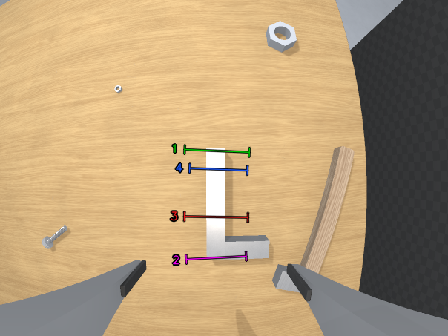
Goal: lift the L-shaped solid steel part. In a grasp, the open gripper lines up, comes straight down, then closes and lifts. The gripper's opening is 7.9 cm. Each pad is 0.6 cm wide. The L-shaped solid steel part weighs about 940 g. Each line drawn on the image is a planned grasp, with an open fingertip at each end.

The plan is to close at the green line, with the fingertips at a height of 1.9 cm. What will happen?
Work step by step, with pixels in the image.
Open fingertips: (184, 149) and (249, 152)
Way in: clear.
The fingers overlap it by 0.8 cm from their tips.
Width at the pads: 2.2 cm
Once gripped, the pads press on it head-on.
Weight: about 940 g
Center of mass: (224, 216), 8.3 cm horizontally from the middle of where it's gripped
That's more twist than the pads can resist.
Answer: It swings in the fingers, since they grip too far from its center of mass.
